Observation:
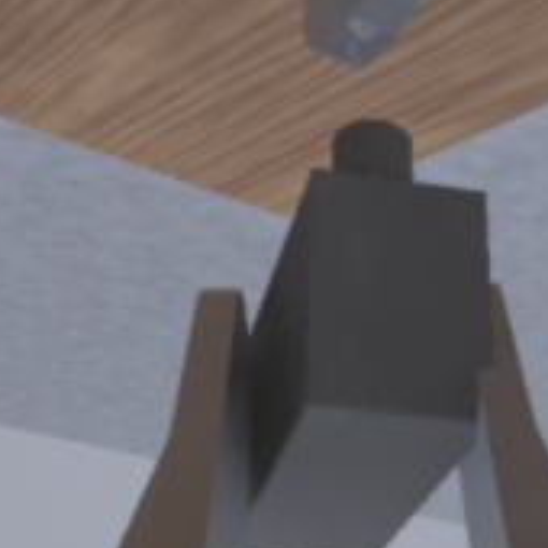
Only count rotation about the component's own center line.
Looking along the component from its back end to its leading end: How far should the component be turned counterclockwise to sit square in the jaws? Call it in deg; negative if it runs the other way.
14

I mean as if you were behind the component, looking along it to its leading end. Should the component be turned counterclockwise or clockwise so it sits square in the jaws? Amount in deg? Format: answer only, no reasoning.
counterclockwise, 14°

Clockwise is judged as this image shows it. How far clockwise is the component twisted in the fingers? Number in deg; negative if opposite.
14

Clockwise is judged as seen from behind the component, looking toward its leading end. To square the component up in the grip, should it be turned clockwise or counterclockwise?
counterclockwise

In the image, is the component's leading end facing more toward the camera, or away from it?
away
